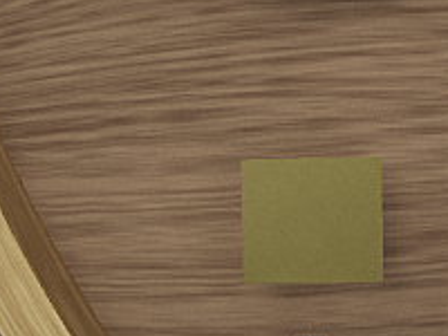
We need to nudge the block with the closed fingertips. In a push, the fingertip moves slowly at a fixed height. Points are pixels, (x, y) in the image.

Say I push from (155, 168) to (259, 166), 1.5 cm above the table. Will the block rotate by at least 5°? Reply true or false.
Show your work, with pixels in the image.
In the image, it goes mostly right.
The center of mass is at (312, 217).
The push's line passes above the center of mass.
Pushing right, above the center of mass, turns it clockwise.
Answer: true
